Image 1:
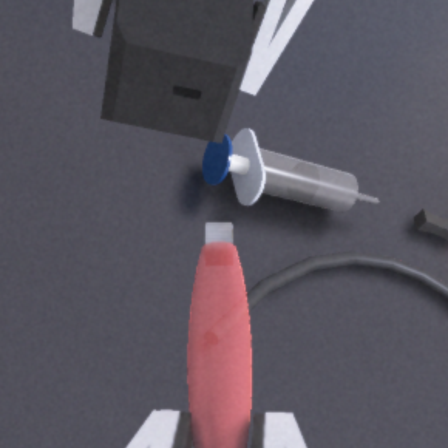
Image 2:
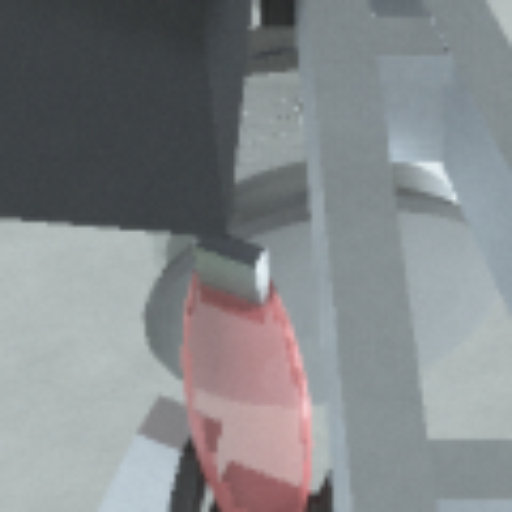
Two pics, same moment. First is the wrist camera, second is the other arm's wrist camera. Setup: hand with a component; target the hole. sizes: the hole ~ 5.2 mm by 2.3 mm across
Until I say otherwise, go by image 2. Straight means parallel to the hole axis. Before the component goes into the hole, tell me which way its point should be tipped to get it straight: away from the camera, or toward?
Toward
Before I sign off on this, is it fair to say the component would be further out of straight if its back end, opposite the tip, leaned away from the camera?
No
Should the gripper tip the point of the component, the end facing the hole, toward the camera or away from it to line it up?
Toward the camera
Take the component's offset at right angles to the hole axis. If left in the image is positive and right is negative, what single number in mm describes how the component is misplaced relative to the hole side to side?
-7.3 mm
